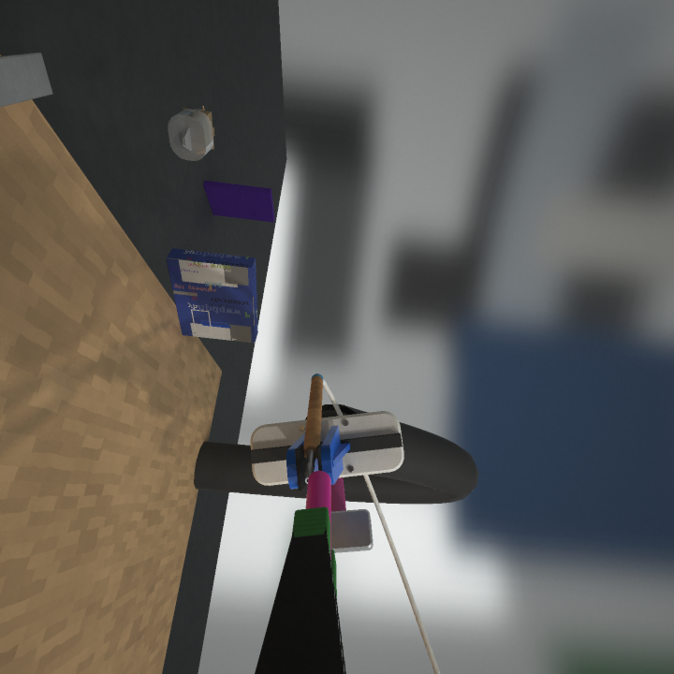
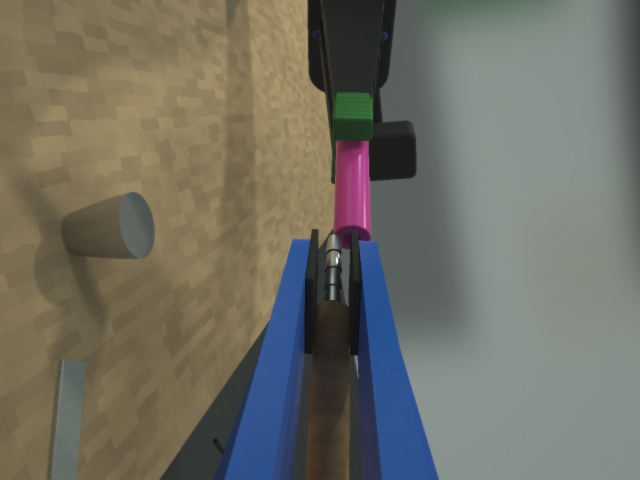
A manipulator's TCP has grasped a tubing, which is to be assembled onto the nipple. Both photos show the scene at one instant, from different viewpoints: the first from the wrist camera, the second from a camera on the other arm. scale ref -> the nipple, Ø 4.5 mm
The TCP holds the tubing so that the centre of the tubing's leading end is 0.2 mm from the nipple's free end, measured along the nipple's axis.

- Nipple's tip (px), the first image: (309, 480)
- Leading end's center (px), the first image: (319, 480)
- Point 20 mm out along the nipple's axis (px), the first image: (306, 510)
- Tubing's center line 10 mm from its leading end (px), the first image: (318, 494)
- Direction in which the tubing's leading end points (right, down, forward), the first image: [-0.02, -0.27, 0.96]
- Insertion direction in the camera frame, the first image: [-0.02, -0.27, 0.96]
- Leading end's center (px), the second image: (352, 238)
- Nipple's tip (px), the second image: (334, 238)
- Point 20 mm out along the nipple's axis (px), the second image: (336, 188)
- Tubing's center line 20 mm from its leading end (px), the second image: (352, 188)
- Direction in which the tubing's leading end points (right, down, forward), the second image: [-0.04, 0.74, -0.67]
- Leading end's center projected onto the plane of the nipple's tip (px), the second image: (352, 238)
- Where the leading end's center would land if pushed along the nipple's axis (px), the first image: (319, 480)

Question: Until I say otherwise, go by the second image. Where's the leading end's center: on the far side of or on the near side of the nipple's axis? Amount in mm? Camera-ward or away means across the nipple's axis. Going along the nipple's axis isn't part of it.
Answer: 0.1 mm to the near side

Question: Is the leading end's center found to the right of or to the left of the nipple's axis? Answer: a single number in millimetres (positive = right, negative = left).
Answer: 4.8

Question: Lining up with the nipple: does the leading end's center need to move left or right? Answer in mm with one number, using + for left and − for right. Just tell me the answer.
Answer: 4.8
